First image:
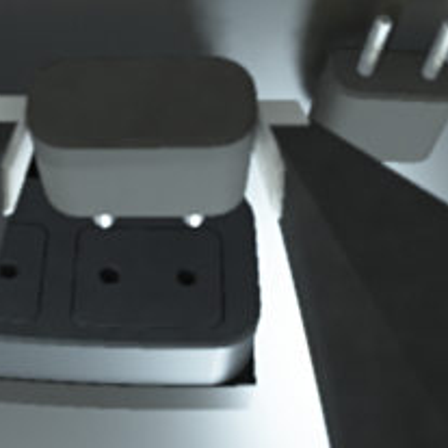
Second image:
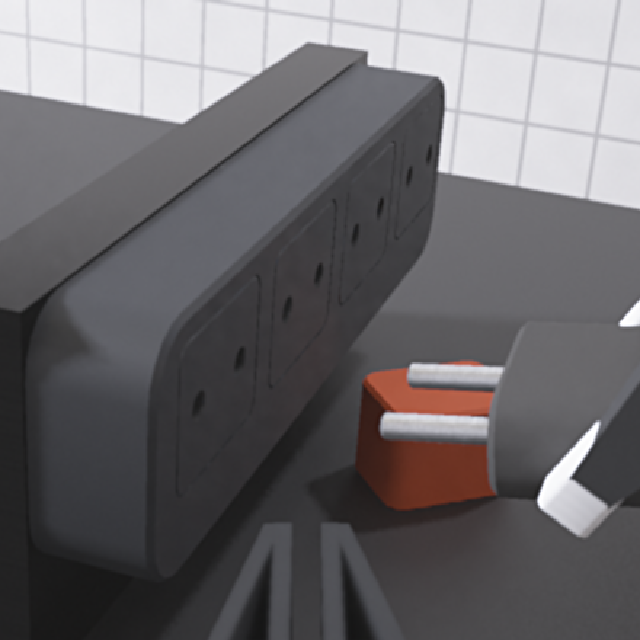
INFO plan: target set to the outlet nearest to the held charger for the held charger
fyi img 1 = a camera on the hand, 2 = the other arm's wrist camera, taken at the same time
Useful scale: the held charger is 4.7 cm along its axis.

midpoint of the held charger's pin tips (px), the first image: (148, 217)
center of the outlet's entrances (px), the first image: (148, 275)
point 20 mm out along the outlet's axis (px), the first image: (150, 232)
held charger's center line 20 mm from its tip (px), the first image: (146, 174)
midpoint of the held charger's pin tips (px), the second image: (396, 400)
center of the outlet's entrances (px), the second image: (220, 383)
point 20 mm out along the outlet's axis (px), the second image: (328, 407)
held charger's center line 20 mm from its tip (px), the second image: (515, 406)
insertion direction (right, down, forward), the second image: [-0.94, -0.21, 0.27]
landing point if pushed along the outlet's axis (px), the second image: (222, 361)
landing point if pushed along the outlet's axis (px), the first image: (146, 289)
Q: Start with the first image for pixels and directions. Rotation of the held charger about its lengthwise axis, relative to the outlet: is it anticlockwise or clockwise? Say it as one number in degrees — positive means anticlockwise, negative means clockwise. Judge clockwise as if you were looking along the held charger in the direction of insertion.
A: 1
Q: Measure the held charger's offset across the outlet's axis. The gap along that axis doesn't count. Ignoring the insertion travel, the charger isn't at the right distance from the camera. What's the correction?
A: Move it farther from the camera.
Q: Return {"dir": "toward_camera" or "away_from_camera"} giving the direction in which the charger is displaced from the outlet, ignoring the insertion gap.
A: {"dir": "toward_camera"}
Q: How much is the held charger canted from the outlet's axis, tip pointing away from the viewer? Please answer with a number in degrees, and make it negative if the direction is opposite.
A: 9
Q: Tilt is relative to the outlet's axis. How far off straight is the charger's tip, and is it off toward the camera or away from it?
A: 9°, away from the camera
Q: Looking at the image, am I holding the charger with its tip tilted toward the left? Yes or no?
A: No
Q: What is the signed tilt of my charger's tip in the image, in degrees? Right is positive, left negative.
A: 2°
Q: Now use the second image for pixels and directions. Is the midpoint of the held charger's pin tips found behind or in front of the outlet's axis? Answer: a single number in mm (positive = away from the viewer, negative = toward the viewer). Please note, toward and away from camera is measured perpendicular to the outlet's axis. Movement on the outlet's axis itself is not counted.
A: -1
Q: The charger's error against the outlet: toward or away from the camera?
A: Toward
